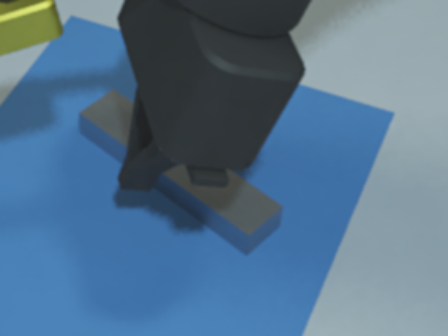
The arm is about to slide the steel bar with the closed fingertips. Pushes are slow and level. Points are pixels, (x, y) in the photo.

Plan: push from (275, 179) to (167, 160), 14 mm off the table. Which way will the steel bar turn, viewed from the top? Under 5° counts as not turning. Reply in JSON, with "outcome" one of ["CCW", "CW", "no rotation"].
{"outcome": "CW"}
